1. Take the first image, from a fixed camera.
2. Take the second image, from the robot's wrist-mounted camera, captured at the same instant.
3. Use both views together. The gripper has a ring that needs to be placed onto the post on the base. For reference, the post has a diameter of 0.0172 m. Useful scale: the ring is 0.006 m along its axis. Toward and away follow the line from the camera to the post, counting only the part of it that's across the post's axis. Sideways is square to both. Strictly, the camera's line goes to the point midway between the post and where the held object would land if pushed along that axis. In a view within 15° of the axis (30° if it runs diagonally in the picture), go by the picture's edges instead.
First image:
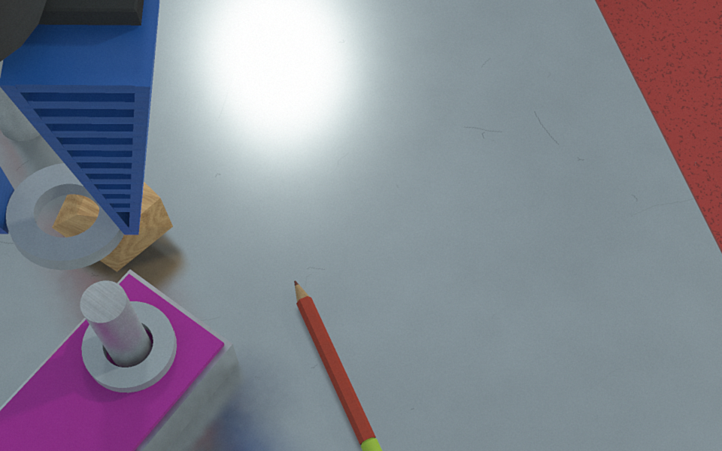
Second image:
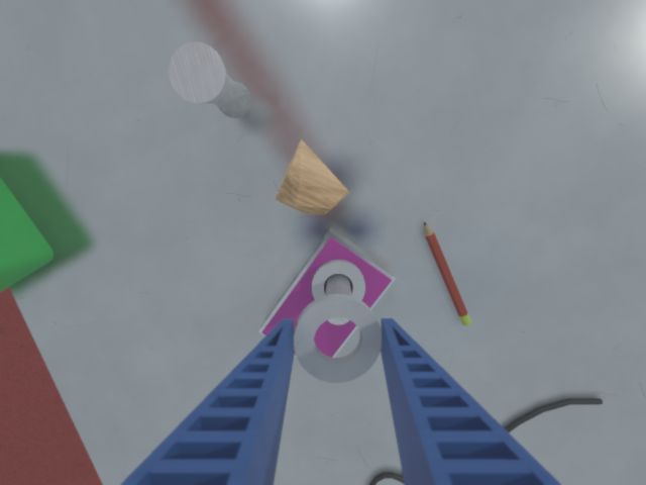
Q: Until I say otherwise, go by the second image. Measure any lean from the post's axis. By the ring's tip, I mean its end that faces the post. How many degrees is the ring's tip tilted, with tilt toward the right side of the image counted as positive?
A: -5°

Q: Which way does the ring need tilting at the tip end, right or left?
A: Right

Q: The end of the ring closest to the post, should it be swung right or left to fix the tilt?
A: It should be swung right.

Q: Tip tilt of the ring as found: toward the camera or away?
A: As found, the tip is tilted 4° away from the camera.

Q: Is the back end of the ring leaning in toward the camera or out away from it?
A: toward

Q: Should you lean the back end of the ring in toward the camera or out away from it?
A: away

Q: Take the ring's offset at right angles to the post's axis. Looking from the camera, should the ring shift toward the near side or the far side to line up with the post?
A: Far side

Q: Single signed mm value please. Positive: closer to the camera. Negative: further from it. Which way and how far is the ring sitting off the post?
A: 8.1

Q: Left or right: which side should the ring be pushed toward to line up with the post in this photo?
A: right

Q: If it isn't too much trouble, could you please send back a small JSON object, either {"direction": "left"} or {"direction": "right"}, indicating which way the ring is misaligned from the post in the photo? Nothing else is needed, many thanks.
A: {"direction": "left"}
